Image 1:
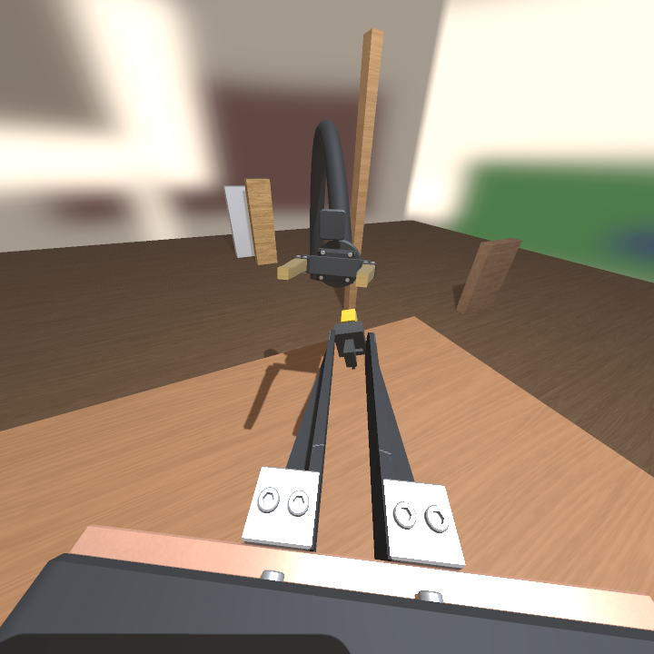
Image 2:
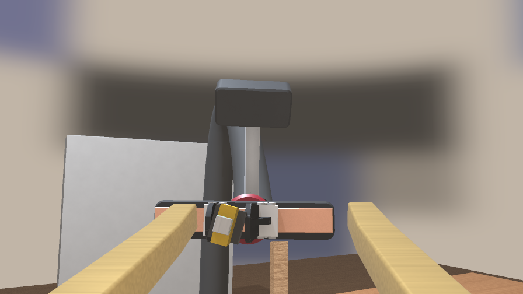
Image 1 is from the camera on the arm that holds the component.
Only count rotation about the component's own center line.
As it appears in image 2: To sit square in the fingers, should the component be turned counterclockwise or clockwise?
Counterclockwise
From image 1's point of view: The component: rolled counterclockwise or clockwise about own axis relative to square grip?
Counterclockwise
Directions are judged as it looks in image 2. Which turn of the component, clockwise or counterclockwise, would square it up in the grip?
Counterclockwise
